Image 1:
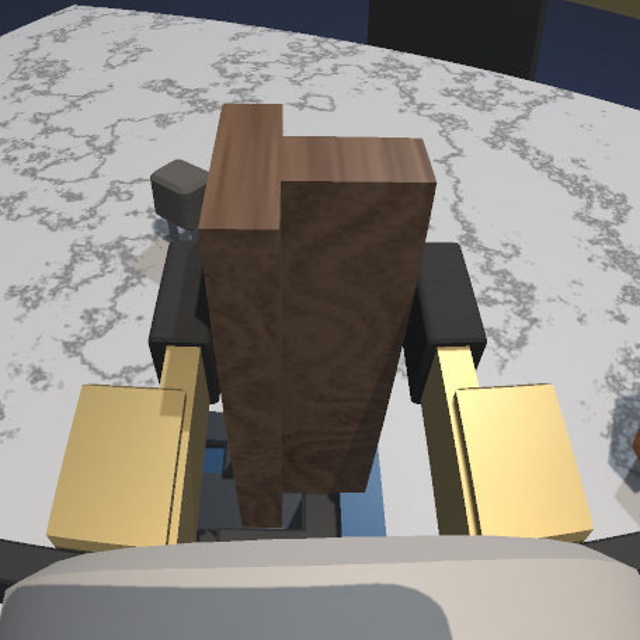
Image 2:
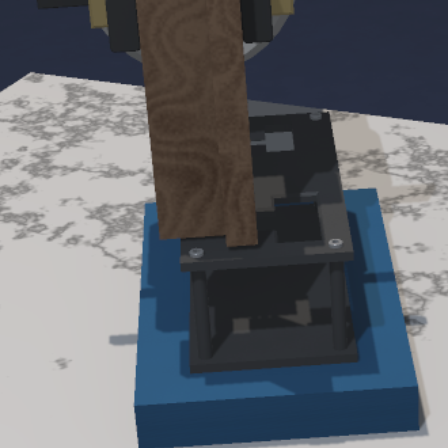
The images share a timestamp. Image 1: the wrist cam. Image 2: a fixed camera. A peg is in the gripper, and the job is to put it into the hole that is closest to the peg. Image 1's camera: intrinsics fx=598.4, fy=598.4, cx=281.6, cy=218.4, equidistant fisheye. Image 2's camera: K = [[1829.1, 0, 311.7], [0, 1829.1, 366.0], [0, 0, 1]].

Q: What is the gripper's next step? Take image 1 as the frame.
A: Swing the peg's upper end 4° away from the camera, pivoting on its tip. Move the peg 19.9 mm left and 6.5 mm towards the camera. Then slide it straight in.
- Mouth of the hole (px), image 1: (232, 499)
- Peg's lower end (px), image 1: (304, 473)
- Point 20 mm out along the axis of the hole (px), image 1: (226, 463)
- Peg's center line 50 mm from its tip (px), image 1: (310, 370)
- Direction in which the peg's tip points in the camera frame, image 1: [0.00, 0.77, 0.64]
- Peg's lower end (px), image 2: (208, 229)
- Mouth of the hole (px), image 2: (265, 218)
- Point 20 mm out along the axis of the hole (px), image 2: (261, 165)
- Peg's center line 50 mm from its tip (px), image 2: (196, 87)
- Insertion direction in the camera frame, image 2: [0.05, 0.87, 0.50]
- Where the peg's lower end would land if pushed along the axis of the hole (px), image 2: (208, 232)
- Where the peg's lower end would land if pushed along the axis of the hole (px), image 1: (304, 475)

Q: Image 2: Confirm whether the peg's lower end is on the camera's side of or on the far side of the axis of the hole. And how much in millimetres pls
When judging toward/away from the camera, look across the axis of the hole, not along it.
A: Camera's side, 7.8 mm

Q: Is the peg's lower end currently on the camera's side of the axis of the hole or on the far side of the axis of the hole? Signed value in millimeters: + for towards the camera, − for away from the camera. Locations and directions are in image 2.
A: +7.8
